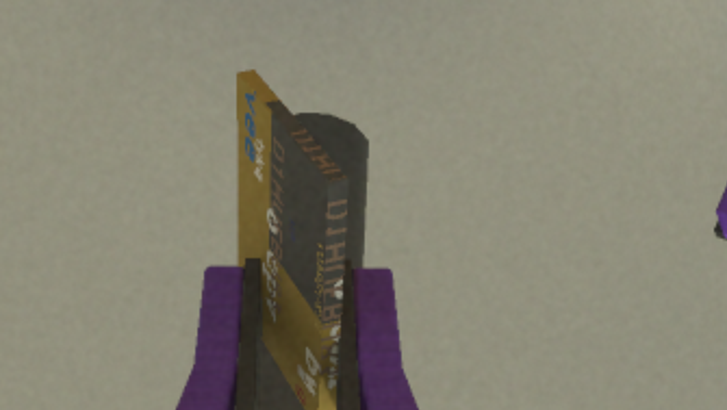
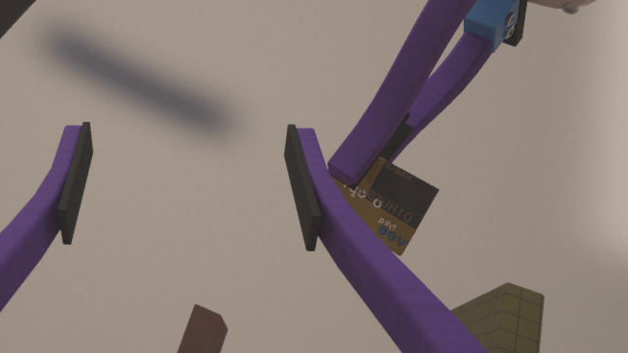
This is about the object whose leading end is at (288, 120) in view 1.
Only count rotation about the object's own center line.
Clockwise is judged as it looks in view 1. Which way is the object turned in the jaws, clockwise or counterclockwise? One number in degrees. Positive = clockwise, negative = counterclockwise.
-24

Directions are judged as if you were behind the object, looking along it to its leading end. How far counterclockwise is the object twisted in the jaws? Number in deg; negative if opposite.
-24

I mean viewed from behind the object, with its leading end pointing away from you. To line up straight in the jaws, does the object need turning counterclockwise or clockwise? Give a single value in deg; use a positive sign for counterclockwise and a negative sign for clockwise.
+24
